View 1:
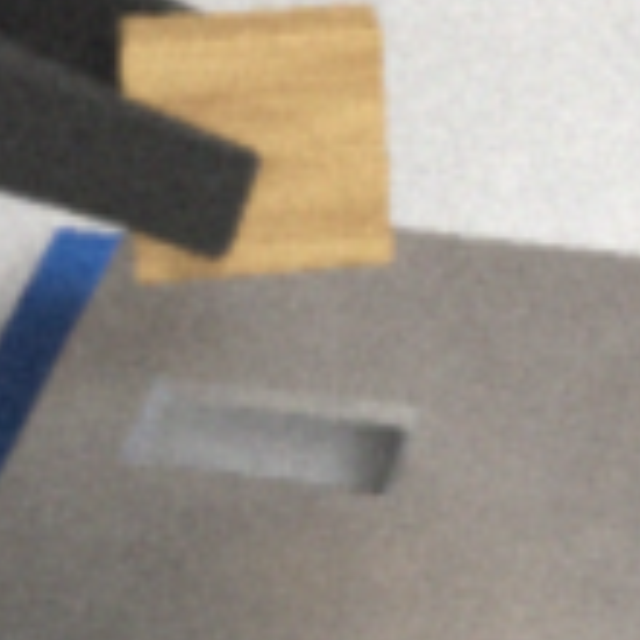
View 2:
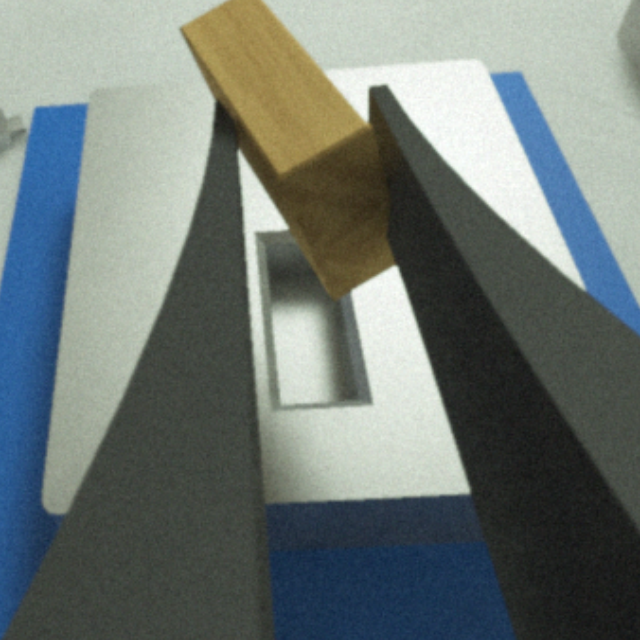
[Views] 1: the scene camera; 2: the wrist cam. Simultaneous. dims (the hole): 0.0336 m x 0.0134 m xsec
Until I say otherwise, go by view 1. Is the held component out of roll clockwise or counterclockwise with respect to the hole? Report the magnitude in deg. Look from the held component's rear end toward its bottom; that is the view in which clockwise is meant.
counterclockwise, 21°

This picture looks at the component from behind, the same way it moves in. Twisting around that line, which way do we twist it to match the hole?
Clockwise.

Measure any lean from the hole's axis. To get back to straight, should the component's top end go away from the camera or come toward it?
Toward

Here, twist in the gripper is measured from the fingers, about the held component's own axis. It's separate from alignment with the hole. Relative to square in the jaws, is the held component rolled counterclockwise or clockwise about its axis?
counterclockwise
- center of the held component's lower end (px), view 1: [263, 257]
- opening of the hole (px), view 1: [272, 434]
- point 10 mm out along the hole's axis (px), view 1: [267, 376]
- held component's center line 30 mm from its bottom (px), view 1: [250, 35]
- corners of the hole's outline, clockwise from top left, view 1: [167, 386], [407, 416], [382, 483], [136, 452]
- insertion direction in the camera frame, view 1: [0.01, 0.84, 0.54]
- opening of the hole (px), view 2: [308, 310]
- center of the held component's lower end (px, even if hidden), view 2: [316, 203]
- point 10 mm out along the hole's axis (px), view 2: [309, 280]
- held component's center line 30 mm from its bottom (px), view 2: [265, 77]
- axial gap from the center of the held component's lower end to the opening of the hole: 30.6 mm
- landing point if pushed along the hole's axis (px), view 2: [310, 305]
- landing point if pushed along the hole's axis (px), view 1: [278, 437]
